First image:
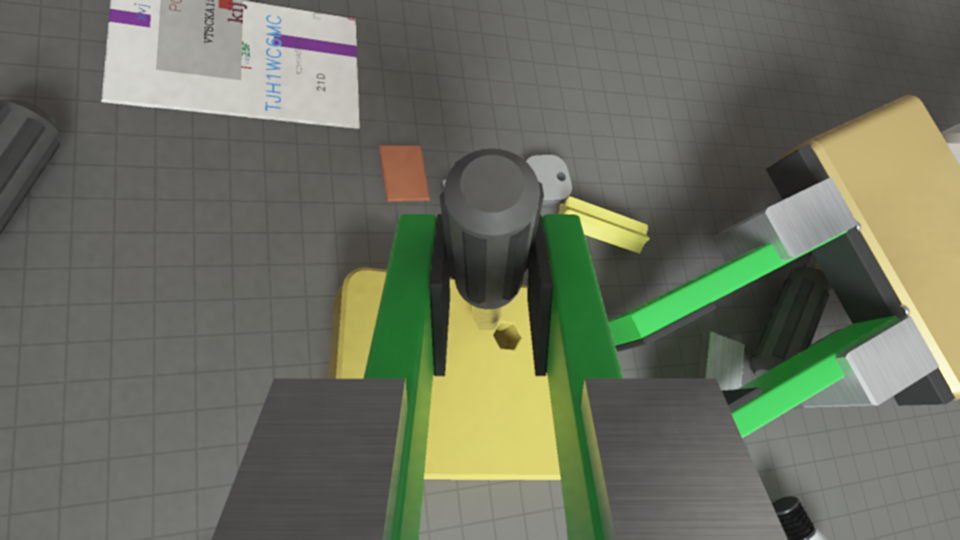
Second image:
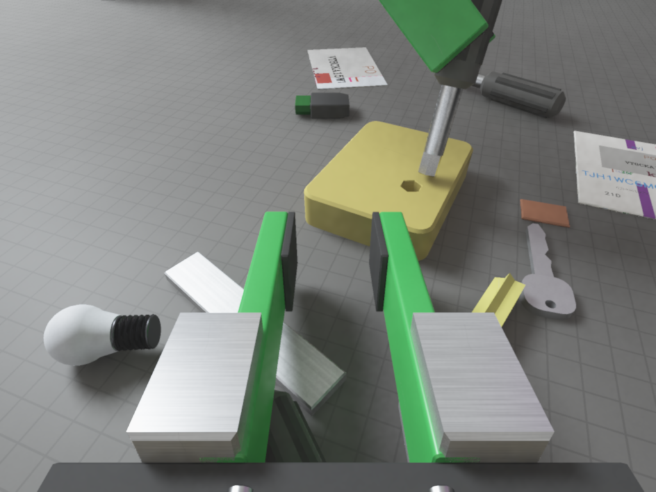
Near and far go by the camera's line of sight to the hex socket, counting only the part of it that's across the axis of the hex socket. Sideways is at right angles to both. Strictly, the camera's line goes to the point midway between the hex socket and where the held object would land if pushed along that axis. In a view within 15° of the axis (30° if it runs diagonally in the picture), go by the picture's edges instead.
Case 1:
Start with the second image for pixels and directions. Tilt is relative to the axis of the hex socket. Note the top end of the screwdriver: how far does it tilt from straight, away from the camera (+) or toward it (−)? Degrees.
20°
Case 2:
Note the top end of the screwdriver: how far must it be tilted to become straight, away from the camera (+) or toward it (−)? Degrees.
-20°
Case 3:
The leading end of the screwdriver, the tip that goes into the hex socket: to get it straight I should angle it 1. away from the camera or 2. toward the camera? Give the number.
1
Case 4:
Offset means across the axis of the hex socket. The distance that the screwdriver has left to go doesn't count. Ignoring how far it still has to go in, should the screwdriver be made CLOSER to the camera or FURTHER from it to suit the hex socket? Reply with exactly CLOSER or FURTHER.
CLOSER
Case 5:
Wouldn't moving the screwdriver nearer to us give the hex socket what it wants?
Yes
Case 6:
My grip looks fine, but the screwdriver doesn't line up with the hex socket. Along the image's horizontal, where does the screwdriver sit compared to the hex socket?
To the right of it.
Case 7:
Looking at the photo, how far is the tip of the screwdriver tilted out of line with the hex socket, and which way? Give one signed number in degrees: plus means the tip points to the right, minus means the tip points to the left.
-5°
